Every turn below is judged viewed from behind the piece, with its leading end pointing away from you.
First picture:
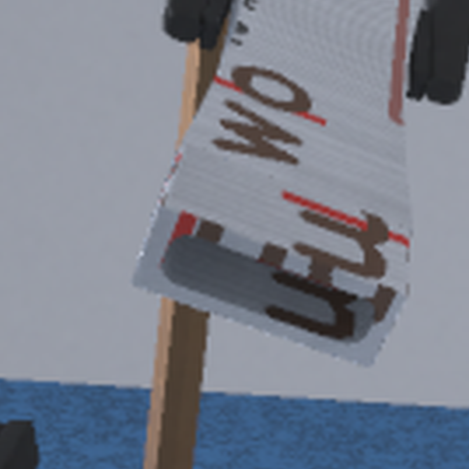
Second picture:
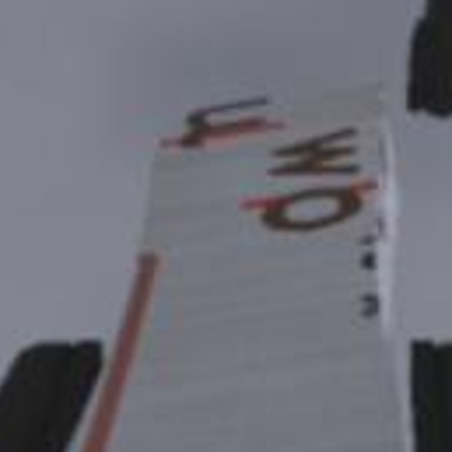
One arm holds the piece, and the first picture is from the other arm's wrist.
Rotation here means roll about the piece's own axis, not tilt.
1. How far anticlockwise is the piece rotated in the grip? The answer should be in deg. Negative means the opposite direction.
10
